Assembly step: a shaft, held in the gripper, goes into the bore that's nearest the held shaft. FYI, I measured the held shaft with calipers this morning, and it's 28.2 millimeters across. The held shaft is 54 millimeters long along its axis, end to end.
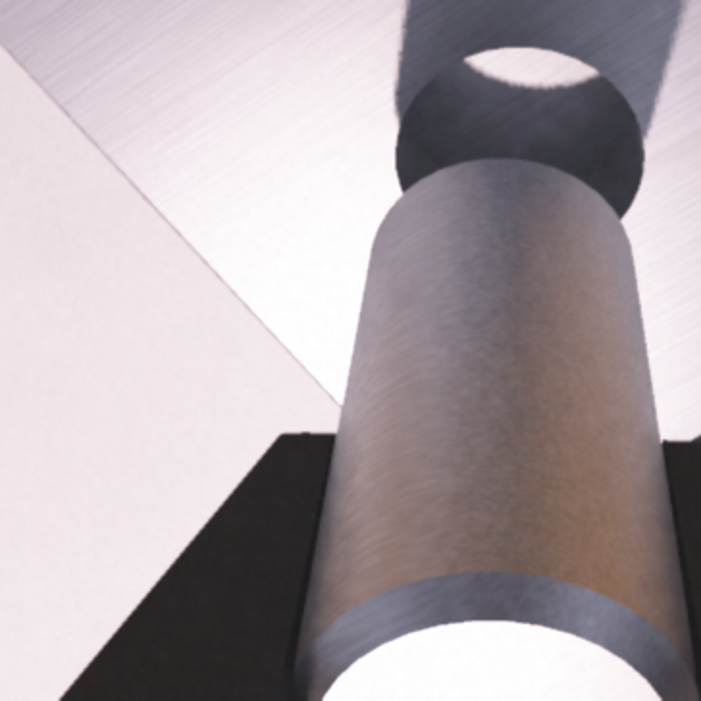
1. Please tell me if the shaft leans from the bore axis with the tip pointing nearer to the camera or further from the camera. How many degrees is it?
nearer, 0.7 deg
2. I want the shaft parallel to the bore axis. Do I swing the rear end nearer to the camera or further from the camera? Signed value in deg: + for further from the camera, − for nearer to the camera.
-0.7
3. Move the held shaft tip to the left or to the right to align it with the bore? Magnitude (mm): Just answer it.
right, 2 mm
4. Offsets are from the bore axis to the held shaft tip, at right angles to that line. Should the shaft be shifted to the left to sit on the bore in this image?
No
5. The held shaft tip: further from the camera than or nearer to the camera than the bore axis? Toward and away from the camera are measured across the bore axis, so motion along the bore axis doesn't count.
further
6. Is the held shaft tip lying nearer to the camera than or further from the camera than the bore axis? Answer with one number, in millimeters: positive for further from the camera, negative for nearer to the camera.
6
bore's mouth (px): (519, 160)
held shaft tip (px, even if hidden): (501, 261)
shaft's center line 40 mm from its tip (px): (496, 577)
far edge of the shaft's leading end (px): (501, 351)
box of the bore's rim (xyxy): [394, 48, 644, 265]
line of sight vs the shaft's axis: 36.2 deg
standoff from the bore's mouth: 10 mm
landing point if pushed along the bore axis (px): (502, 208)
